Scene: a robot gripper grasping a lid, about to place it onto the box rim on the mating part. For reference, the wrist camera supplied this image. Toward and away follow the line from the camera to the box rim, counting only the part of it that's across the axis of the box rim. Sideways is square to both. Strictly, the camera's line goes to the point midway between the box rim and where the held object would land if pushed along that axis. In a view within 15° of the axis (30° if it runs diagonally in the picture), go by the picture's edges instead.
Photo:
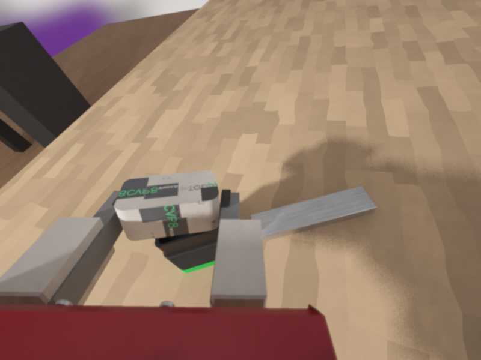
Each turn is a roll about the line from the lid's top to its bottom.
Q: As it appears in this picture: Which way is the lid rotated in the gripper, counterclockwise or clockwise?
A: Counterclockwise

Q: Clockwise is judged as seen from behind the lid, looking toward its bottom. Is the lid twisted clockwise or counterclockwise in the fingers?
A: Counterclockwise
